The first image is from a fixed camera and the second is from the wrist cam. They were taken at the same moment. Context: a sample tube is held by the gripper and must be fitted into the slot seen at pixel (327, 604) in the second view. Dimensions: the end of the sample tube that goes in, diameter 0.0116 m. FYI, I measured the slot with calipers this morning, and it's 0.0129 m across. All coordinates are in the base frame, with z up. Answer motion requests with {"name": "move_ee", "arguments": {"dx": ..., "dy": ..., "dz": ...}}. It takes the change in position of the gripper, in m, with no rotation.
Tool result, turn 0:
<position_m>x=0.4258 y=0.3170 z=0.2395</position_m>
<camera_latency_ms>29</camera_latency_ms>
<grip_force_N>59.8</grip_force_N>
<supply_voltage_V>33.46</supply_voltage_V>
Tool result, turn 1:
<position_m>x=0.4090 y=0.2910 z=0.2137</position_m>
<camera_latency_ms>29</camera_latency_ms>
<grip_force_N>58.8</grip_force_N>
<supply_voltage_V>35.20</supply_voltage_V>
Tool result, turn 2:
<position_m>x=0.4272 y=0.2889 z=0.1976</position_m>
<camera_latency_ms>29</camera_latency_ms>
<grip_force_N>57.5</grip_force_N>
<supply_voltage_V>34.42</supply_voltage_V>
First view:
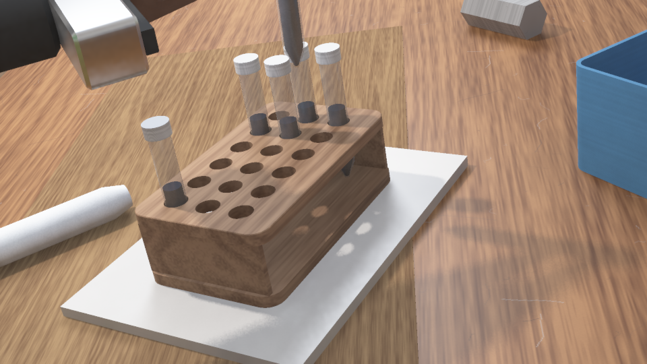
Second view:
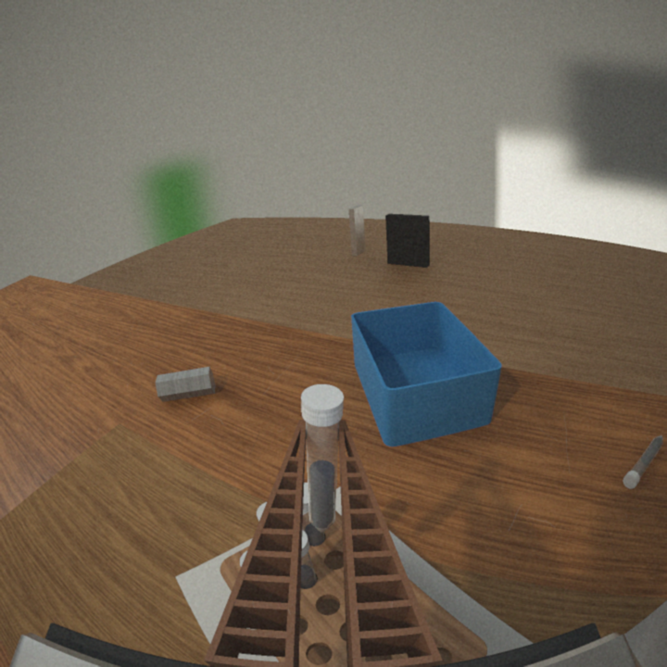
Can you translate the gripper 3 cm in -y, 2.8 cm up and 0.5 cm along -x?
{"name": "move_ee", "arguments": {"dx": -0.0050, "dy": -0.0300, "dz": 0.0280}}

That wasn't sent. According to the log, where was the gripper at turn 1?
x=0.4090 y=0.2910 z=0.2137
